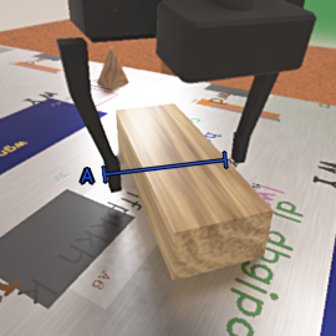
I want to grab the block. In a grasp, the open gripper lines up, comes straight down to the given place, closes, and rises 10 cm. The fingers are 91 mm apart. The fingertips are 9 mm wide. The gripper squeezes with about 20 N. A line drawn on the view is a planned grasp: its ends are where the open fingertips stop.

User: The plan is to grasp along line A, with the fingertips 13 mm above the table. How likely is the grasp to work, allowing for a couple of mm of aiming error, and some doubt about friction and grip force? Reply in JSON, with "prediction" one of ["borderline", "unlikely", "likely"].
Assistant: {"prediction": "likely"}
